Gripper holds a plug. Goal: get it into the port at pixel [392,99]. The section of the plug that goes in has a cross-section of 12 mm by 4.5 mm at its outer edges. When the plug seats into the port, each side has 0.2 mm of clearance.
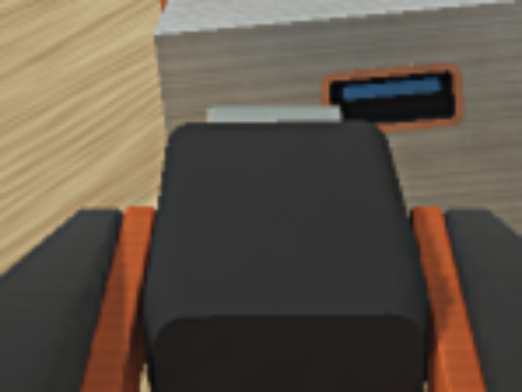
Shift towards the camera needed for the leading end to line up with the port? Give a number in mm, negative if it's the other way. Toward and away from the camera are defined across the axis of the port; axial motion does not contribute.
-1.7
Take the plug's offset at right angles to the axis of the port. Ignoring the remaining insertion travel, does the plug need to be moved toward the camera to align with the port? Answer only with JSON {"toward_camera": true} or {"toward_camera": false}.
{"toward_camera": false}
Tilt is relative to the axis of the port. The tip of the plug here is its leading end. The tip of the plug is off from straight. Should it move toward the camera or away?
away
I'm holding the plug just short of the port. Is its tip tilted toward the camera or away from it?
Toward the camera.
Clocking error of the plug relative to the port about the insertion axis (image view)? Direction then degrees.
CW 6 deg
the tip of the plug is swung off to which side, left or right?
left
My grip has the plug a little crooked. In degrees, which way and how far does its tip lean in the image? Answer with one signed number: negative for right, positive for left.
2°
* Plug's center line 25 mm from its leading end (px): x=280, y=229
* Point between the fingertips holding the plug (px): x=283, y=243
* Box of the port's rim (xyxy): [328, 70, 456, 129]
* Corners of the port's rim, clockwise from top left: x=328, y=81, x=452, y=70, x=456, y=117, x=332, y=129
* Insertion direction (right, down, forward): [0.02, -0.29, 0.96]
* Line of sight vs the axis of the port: 15 deg
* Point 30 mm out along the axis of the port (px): x=410, y=194
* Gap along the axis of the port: 14.3 mm
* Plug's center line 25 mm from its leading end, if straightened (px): x=267, y=220
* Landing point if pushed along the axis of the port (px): x=277, y=89
